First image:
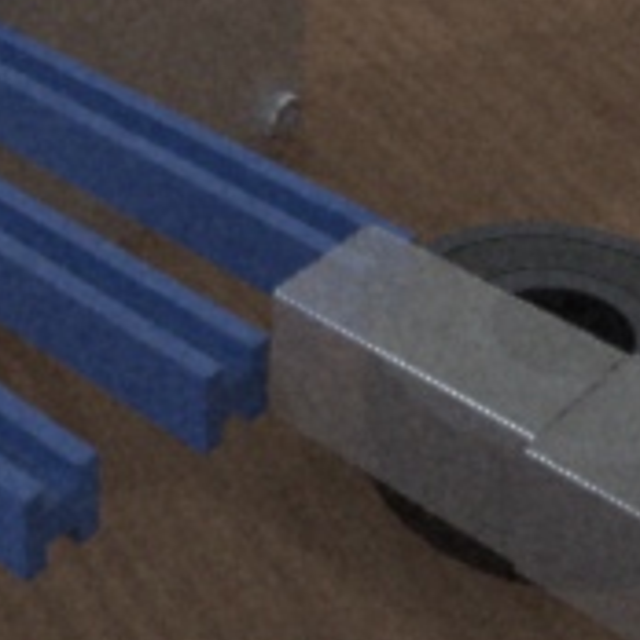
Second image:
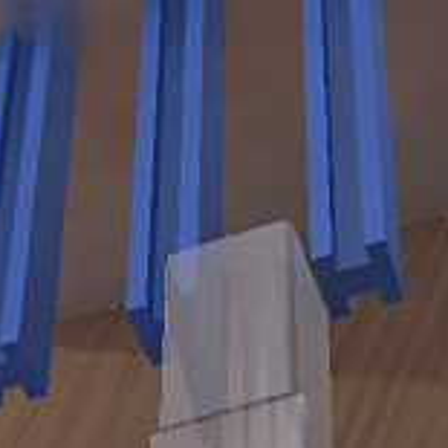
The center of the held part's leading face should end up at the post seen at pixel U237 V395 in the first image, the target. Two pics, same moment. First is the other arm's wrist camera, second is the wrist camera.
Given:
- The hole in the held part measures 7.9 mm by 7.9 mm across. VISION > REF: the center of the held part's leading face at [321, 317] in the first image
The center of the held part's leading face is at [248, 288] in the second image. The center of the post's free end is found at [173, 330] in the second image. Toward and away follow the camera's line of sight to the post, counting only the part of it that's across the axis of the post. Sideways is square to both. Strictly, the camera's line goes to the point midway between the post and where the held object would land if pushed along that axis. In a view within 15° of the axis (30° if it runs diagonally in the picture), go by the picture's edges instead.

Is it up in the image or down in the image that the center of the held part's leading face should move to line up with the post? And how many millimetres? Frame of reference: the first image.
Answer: 8.5 mm down
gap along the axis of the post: 1.0 mm

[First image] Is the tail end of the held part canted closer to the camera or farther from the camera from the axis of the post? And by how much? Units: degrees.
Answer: 0°
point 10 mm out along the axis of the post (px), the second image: [171, 399]
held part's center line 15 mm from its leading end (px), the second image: [248, 394]

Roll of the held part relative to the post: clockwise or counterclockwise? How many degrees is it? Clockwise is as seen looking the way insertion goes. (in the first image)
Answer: 1° counterclockwise
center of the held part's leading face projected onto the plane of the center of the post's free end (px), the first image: [312, 312]
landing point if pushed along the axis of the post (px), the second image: [248, 281]
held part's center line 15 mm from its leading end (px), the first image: [477, 404]

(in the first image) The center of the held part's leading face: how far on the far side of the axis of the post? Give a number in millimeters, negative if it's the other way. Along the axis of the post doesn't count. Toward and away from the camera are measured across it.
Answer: 4.0

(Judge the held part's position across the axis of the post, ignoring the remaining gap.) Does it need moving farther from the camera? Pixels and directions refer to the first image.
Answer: No.
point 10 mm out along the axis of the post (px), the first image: [338, 457]

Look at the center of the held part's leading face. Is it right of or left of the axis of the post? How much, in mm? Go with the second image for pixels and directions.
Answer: 7.2 mm right

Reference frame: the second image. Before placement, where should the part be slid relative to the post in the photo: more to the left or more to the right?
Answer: It should be slid more to the left.
